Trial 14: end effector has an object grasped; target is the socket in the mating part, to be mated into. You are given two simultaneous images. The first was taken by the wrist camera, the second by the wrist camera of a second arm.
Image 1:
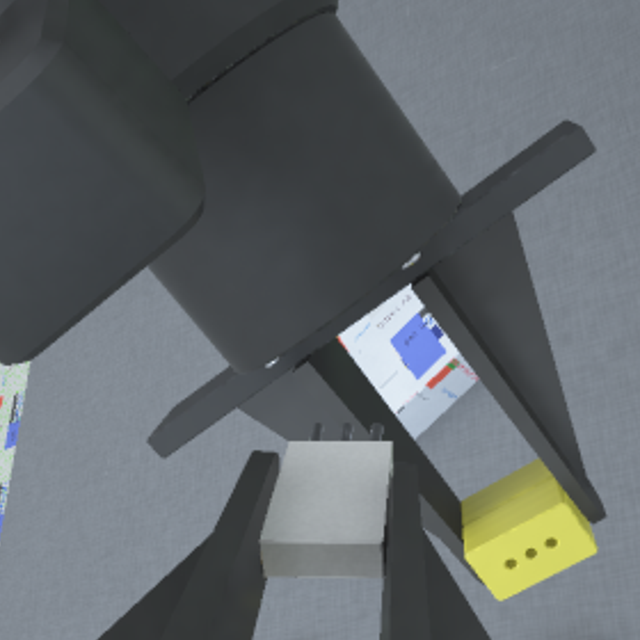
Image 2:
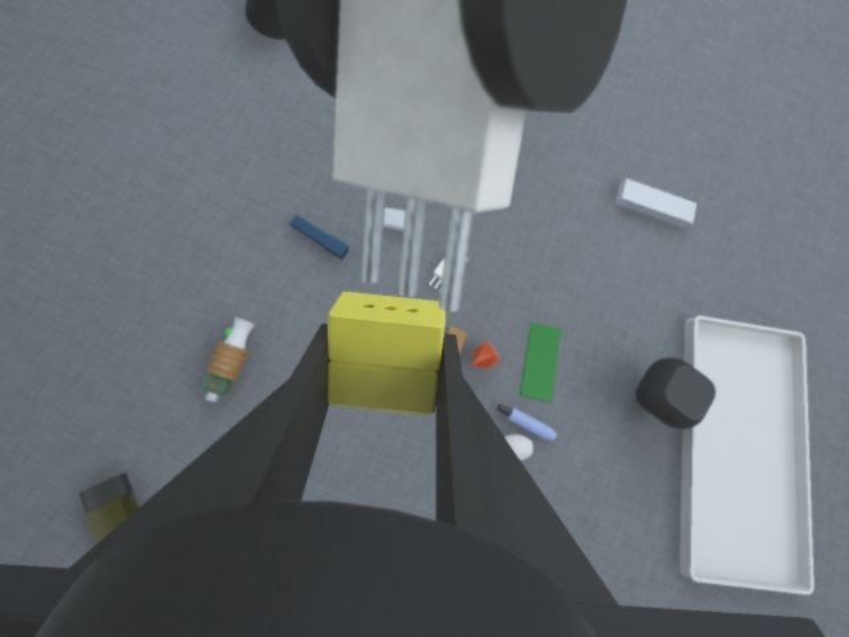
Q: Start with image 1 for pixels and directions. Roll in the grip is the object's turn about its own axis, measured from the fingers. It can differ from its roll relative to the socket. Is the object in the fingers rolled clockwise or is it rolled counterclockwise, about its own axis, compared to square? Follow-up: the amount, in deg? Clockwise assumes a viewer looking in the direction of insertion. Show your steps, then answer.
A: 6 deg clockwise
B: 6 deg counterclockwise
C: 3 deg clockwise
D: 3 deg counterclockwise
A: Across its leading end, its midline runs from [312, 428] to [382, 427]
Square in the fingers, that would run from [312, 424] to [382, 431]
So it's rolled about 6° counterclockwise
Answer: B

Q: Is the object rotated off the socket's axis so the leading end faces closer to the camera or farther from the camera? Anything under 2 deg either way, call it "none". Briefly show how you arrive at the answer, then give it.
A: If it were straight, the object would be seen about 27° from end-on
It's seen about 28° from end-on
Its tail end leans 28 - 27 = 1° farther from the camera, so its leading end points closer to the camera
Answer: none

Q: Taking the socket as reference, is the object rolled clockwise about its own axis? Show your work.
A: Across its leading end, its midline runs from [312, 428] to [382, 427]
Matched to the socket, that would run from [319, 444] to [376, 410]
So it's rolled about 33° clockwise
Answer: yes

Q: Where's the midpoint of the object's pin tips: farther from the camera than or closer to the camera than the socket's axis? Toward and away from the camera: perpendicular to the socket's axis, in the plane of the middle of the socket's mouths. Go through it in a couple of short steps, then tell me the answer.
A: Image 1: leading end at [347, 427], socket at [531, 554]
Image 2: leading end at [407, 292], socket at [390, 307]
Let g be the gap along the axis, d the offset away from image 1's camera, and s the offset to the right in image 1
s ≈ -33.7 mm
In image 1 it looks -26.4 mm out along the axis: 0.59 g + 0.8 d + 0.13 s = -26.4
In image 2 it looks 1.6 mm out along the axis: 0.93 g + 0.3 d + 0.21 s = 1.6
Solving: g = 23.9 mm, d = -45.1 mm
Answer: closer

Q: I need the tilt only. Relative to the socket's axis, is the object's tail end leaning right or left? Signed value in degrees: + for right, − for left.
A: -1
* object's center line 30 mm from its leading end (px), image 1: [327, 529]
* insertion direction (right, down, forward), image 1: [0.03, -0.44, 0.90]
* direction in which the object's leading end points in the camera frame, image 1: [0.04, -0.45, 0.89]
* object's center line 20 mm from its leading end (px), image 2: [429, 76]
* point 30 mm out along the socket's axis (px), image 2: [399, 173]
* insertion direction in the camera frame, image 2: [-0.09, 0.93, 0.37]
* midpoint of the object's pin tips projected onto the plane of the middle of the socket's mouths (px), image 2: [391, 482]
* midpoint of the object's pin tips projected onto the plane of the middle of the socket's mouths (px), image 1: [357, 372]
